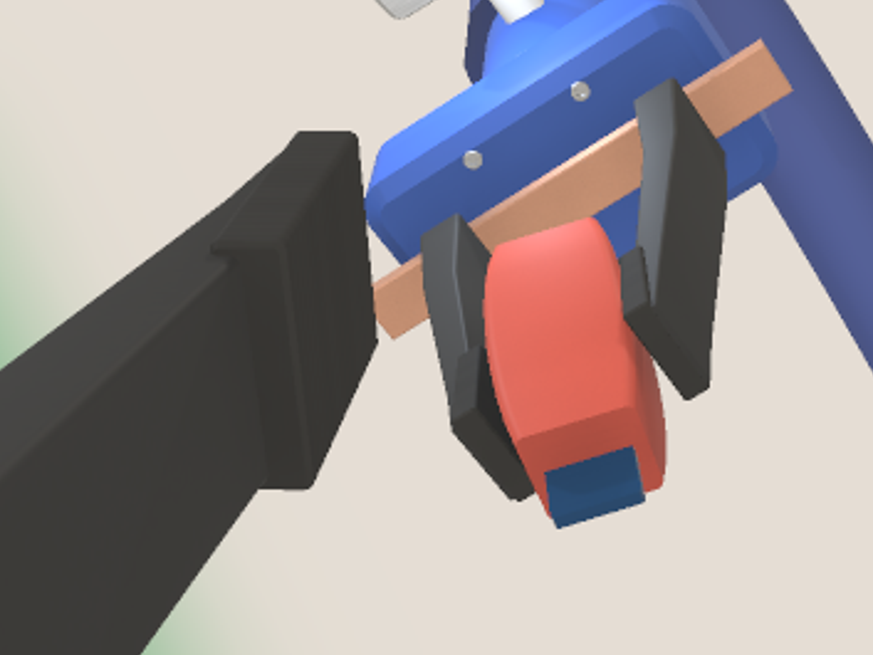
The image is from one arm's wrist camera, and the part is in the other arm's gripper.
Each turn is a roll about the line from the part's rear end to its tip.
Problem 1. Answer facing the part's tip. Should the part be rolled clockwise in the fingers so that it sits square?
no
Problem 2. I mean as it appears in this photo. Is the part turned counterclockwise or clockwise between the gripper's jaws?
clockwise
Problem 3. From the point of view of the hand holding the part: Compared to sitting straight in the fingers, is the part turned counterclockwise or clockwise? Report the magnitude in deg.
16° counterclockwise
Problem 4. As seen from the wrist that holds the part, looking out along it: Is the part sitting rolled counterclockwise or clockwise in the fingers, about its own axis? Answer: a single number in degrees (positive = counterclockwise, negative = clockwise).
+16
